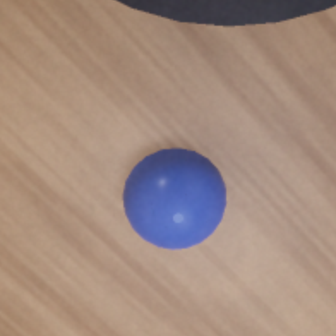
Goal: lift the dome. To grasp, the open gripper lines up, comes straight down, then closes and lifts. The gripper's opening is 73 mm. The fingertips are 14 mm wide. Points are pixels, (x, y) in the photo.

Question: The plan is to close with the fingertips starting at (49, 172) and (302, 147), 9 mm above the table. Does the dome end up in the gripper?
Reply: No
